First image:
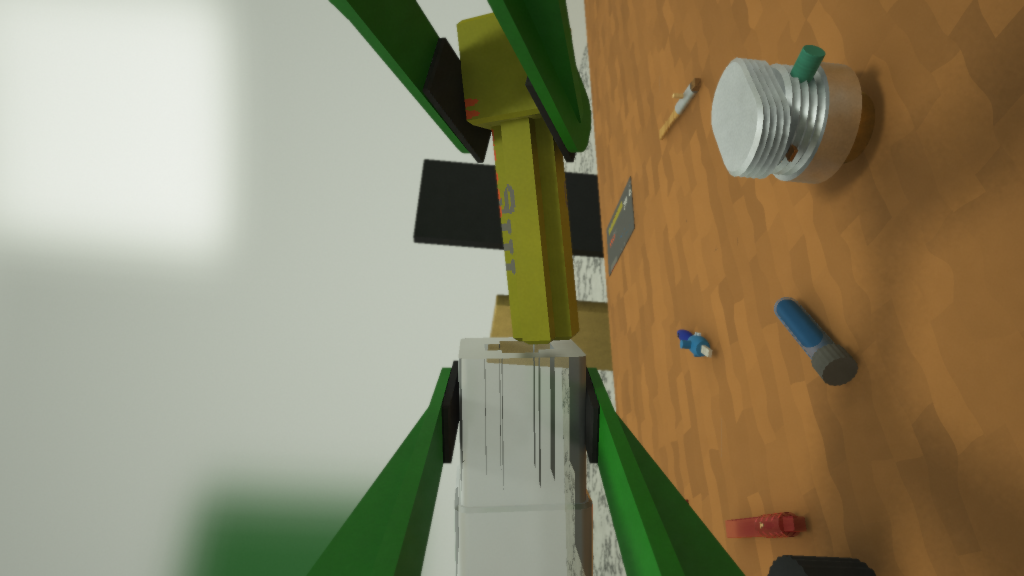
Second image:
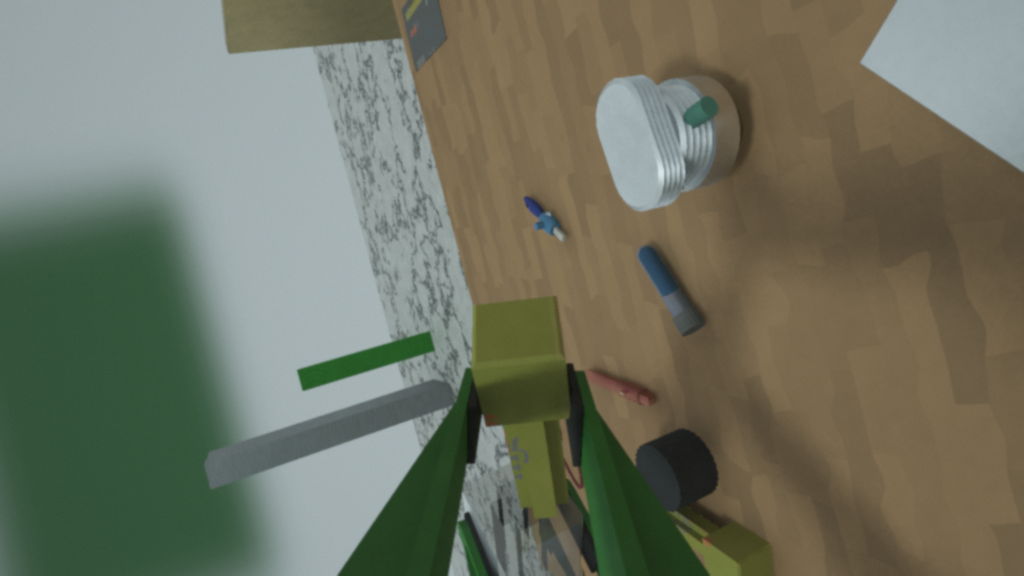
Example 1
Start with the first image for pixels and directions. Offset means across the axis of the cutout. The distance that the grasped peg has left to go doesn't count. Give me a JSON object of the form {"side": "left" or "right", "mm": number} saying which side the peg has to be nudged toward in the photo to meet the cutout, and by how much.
{"side": "left", "mm": 7.0}

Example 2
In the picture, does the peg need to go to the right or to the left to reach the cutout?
It needs to go to the left.

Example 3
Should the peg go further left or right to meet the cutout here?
left

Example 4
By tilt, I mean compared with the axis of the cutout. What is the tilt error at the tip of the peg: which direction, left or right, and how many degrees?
Right, 5.3°

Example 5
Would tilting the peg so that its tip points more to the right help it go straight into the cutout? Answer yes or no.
no

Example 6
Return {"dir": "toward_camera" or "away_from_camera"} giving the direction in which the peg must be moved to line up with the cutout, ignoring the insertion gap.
{"dir": "away_from_camera"}
